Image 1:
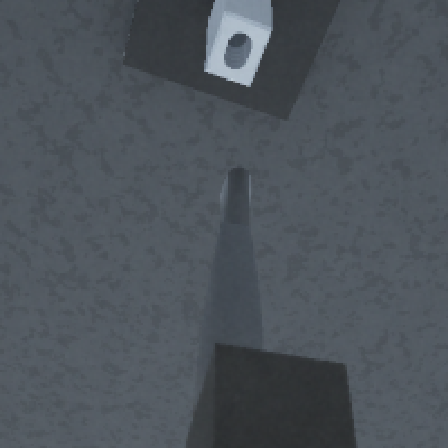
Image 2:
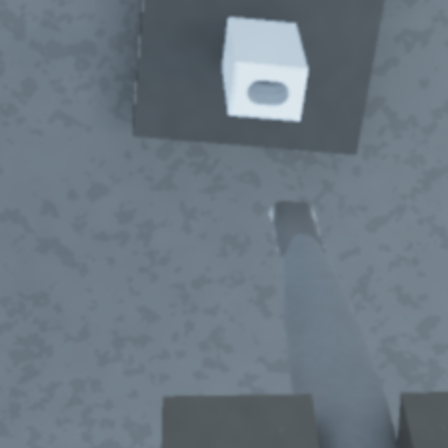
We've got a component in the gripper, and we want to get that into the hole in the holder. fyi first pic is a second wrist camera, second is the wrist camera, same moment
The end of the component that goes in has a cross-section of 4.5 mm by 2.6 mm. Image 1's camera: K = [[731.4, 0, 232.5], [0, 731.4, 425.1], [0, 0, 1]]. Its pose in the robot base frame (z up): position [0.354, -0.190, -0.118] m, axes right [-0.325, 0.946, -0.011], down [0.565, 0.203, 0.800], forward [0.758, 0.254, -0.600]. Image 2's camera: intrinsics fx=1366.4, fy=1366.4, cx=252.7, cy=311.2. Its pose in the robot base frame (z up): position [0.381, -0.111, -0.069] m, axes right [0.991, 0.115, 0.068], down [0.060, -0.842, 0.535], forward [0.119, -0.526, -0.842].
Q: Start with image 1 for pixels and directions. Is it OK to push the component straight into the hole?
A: Yes. It's lined up and straight, so push it straight in.
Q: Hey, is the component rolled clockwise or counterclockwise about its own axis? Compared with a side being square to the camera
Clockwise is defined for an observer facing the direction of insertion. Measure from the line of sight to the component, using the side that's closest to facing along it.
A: Clockwise
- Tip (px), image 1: [235, 183]
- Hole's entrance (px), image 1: [237, 51]
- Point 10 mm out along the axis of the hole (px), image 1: [237, 90]
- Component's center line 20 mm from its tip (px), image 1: [231, 313]
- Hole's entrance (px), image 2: [268, 93]
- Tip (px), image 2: [291, 212]
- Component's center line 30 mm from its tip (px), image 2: [337, 387]
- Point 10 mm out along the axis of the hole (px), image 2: [275, 128]
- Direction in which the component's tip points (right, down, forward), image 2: [-0.10, -0.54, 0.84]
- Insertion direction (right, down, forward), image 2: [-0.07, -0.54, 0.84]
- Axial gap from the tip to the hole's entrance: 30 mm
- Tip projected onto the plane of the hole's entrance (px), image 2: [268, 93]
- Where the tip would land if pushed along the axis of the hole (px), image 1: [237, 51]
